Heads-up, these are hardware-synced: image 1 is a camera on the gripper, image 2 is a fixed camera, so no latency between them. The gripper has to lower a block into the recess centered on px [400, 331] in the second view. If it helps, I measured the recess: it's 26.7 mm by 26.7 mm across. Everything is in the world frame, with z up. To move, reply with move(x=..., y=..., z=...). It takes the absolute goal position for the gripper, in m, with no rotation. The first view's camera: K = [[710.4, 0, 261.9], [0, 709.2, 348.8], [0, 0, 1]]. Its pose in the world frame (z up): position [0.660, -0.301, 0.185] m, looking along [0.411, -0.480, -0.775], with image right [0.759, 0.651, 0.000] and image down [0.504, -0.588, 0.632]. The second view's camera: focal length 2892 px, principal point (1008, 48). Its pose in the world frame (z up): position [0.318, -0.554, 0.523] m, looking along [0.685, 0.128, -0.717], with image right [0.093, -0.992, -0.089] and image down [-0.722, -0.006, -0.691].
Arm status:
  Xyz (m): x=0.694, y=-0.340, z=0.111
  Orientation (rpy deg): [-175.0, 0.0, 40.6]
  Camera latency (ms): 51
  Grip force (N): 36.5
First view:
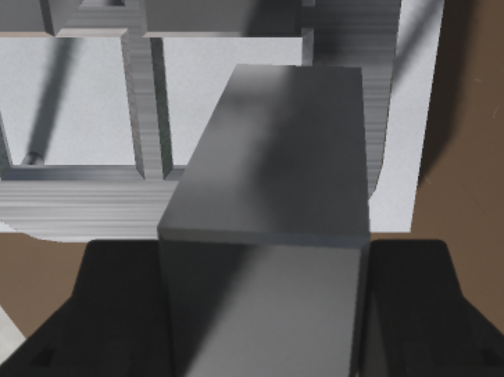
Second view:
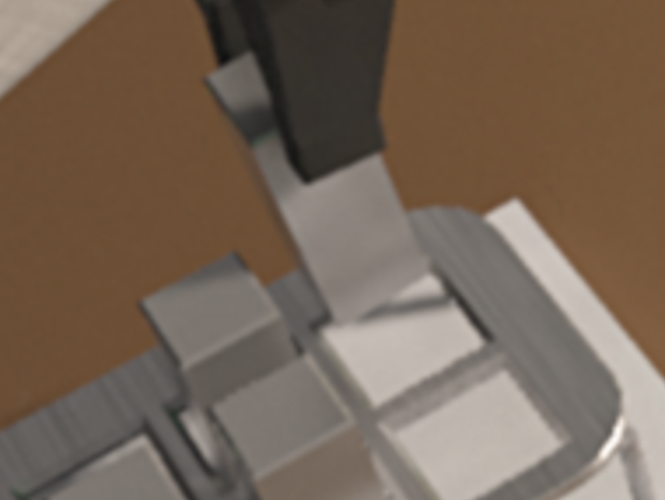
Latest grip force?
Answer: 36.5 N
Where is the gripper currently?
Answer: x=0.694, y=-0.340, z=0.111
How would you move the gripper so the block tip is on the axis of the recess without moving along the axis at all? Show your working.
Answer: Now at x=0.694, y=-0.340, z=0.111
Move by x=-0.009, y=-0.008, z=0.000
x: 0.694 - 0.009 = 0.685
y: -0.340 - 0.008 = -0.348
z: 0.111 + 0.000 = 0.111
Answer: move(x=0.685, y=-0.348, z=0.111)
